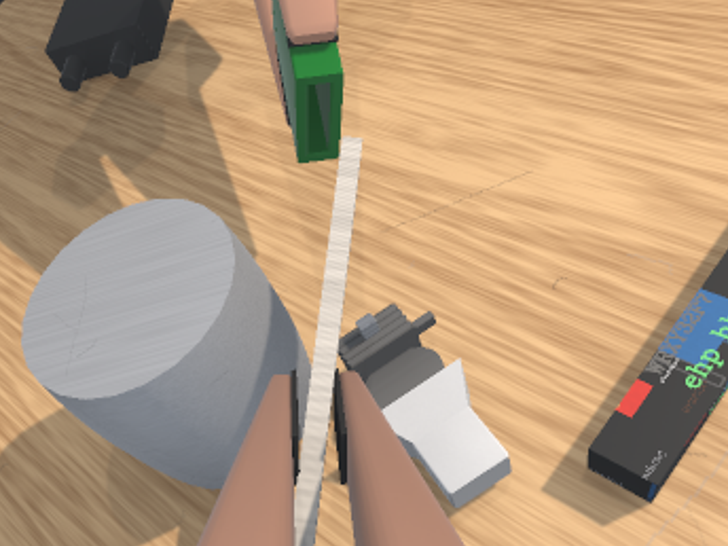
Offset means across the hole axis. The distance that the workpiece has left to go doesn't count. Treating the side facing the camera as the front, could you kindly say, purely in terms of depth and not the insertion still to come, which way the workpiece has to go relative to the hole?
Toward the back
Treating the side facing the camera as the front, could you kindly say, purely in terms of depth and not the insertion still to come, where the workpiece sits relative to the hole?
In front of it
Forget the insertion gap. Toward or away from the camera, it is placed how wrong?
Too much toward the camera
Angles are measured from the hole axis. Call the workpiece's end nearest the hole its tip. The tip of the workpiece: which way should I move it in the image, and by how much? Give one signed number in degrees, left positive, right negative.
16°
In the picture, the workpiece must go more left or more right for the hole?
More left
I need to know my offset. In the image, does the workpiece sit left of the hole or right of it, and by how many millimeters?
Right of it, 4.5 mm
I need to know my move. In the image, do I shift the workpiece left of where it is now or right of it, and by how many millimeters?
Left of it, 4.5 mm
